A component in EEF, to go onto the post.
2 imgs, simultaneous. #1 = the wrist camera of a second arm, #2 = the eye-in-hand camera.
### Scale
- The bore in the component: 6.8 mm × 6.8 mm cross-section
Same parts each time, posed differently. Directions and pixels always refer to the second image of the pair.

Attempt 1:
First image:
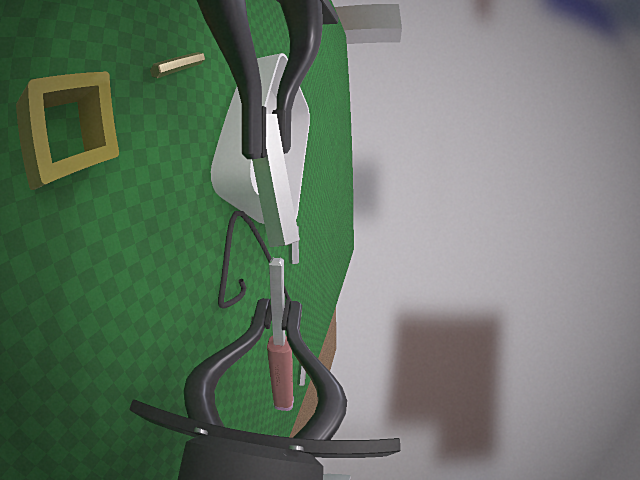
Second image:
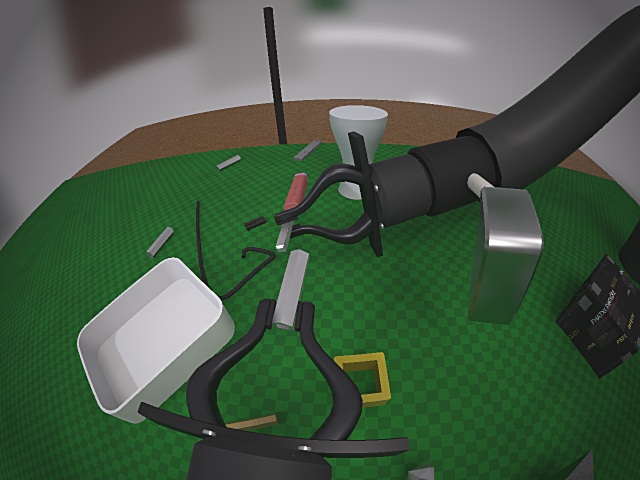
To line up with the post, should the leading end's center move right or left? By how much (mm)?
left, 13.6 mm

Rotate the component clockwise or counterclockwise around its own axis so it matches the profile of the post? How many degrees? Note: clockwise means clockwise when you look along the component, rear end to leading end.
counterclockwise, 15 deg

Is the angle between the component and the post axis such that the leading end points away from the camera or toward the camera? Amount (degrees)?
toward, 17 deg
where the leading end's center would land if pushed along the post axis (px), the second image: (303,238)
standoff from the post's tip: 17.9 mm

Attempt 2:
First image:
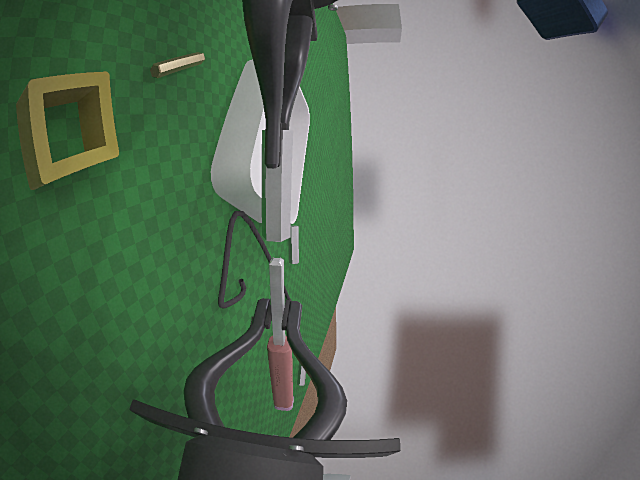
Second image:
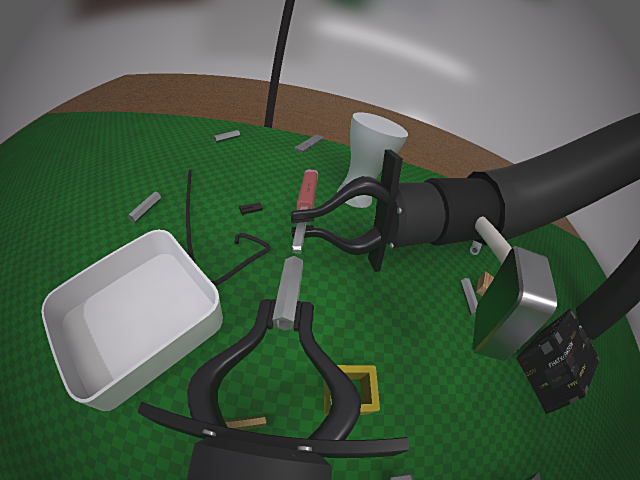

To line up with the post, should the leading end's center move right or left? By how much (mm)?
0.0 mm

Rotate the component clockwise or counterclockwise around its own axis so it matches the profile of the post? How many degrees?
0 deg

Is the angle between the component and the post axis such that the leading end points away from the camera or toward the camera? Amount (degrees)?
0 deg
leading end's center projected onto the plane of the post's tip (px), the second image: (296,251)
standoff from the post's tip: 11.7 mm

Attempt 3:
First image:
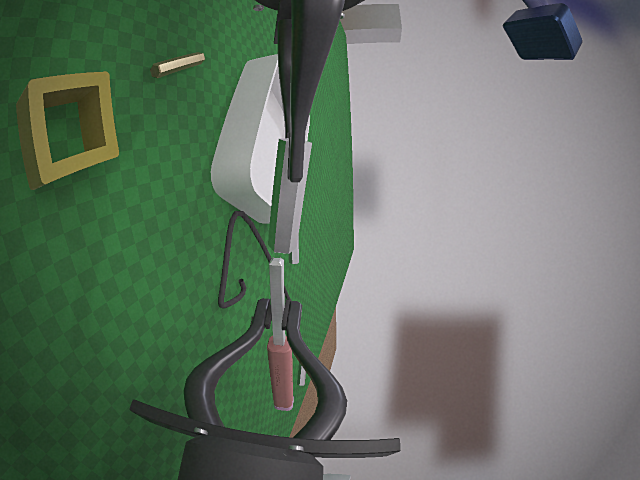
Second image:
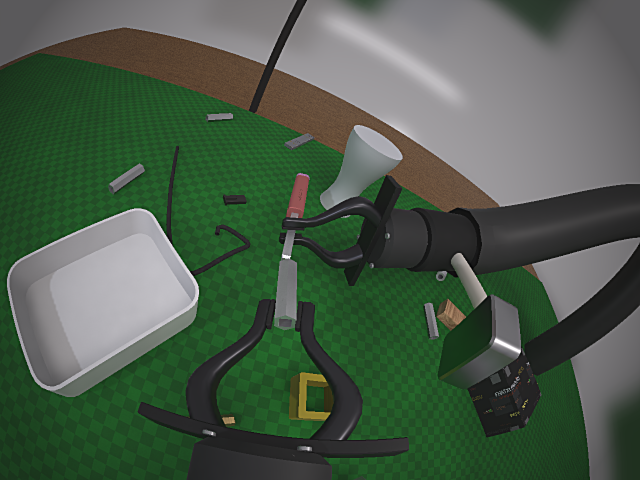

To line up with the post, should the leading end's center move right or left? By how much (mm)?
left, 2.5 mm

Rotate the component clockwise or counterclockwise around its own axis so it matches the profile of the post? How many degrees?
clockwise, 6 deg

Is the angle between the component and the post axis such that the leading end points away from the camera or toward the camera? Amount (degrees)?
away, 6 deg
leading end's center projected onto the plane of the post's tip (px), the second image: (289,257)
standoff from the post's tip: 8.0 mm
